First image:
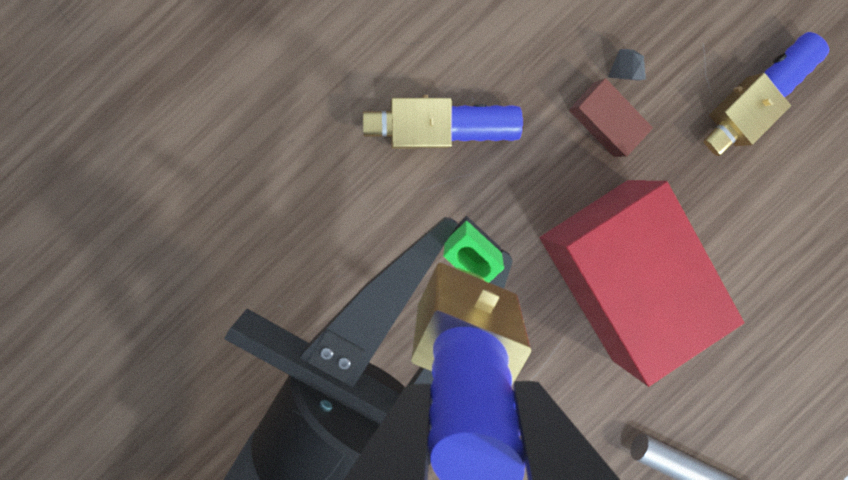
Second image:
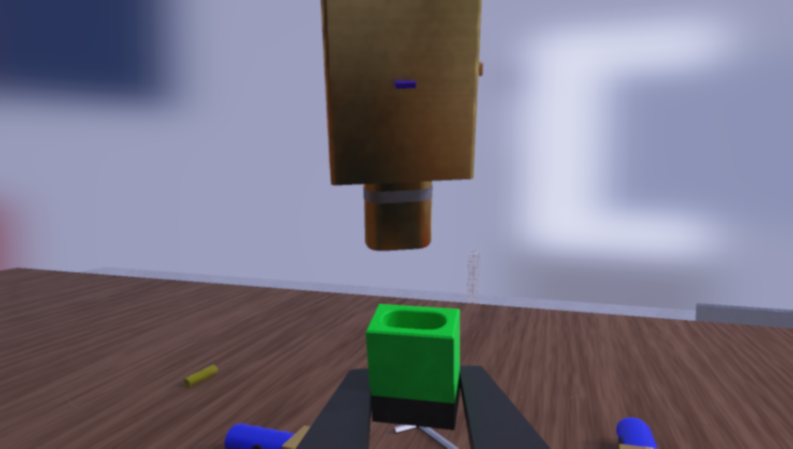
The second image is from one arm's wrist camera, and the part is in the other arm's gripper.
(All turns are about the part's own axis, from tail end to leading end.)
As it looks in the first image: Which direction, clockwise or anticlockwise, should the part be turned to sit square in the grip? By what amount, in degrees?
Anticlockwise, 27°
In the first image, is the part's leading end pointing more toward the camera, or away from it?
Away
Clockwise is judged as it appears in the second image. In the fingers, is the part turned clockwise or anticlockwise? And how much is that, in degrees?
Clockwise, 27°
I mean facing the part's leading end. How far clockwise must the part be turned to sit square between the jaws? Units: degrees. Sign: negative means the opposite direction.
27
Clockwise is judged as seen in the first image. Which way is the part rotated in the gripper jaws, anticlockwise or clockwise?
Clockwise
